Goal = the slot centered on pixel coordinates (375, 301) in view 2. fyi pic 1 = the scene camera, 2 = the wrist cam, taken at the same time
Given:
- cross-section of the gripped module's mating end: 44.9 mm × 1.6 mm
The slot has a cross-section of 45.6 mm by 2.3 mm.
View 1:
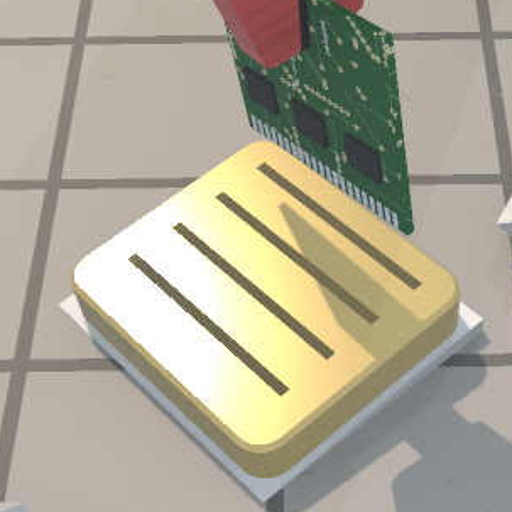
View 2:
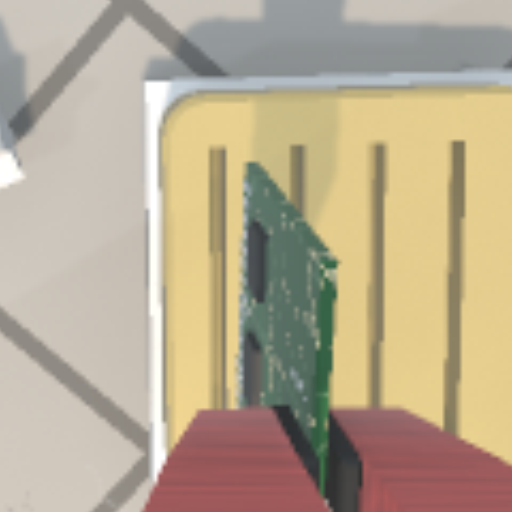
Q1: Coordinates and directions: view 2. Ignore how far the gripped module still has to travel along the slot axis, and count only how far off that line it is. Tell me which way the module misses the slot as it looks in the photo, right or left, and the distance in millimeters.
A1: Left, 21.0 millimeters
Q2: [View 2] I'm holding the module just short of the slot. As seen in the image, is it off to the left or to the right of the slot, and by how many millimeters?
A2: To the left, 21.0 mm
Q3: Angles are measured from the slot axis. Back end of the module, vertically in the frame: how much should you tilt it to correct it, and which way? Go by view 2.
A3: 6°, up
